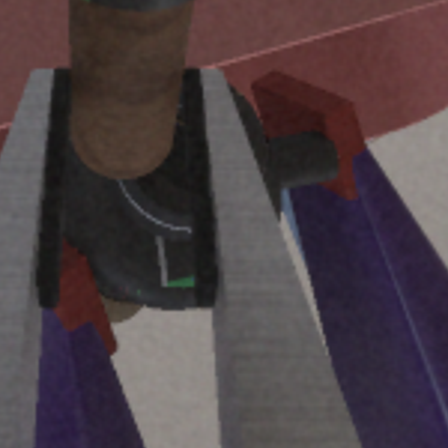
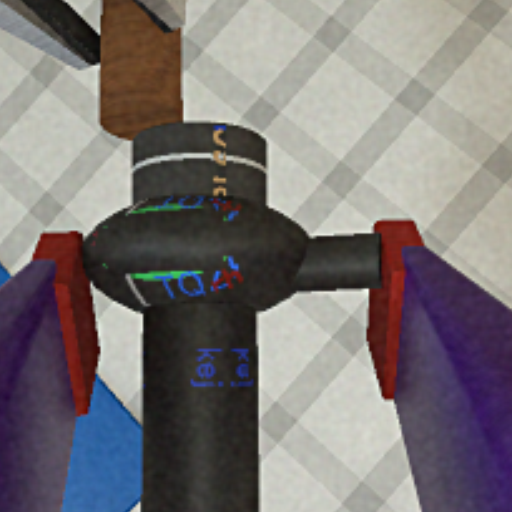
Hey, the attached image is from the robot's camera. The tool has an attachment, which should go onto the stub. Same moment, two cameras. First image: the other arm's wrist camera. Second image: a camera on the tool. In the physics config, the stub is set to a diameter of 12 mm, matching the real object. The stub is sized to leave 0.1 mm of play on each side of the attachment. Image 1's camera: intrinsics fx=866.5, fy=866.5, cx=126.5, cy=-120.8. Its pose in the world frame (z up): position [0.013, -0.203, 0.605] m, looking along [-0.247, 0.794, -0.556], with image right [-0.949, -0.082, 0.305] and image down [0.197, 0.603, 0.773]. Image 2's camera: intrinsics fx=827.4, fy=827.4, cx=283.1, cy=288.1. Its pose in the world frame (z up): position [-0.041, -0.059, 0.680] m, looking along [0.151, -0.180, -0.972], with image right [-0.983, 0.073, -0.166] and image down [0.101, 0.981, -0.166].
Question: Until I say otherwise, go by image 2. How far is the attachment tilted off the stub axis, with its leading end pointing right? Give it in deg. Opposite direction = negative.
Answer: +0.6
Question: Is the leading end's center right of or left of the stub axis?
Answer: Right
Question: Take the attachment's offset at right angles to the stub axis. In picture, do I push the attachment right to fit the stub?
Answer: No
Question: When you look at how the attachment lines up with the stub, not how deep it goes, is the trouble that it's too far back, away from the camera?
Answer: No
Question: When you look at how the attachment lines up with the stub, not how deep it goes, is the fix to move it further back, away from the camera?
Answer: Yes
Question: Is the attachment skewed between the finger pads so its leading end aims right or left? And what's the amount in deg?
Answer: 1.9° right
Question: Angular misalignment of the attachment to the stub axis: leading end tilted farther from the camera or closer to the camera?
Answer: Closer
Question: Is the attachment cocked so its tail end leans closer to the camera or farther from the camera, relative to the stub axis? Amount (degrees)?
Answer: 10.6° farther
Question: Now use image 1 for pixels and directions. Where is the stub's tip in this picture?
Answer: (122, 130)
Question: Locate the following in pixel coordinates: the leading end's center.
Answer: (193, 140)
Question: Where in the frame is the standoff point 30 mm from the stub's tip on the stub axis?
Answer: (114, 236)
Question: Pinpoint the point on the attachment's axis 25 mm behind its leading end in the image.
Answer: (156, 200)
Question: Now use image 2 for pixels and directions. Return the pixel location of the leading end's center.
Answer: (200, 143)
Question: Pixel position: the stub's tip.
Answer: (141, 121)
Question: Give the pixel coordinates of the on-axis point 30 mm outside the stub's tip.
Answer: (139, 321)
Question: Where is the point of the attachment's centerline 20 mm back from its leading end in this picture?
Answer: (200, 285)
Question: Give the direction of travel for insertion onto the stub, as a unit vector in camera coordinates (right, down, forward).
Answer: [-0.05, -0.95, 0.31]
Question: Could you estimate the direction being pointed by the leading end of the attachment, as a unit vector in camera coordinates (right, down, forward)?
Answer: [-0.02, -0.99, 0.14]
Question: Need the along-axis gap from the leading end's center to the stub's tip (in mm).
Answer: 5.4
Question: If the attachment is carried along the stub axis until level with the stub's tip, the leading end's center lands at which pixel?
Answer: (199, 109)
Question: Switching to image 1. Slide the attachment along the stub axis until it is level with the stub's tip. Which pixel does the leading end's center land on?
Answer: (197, 117)
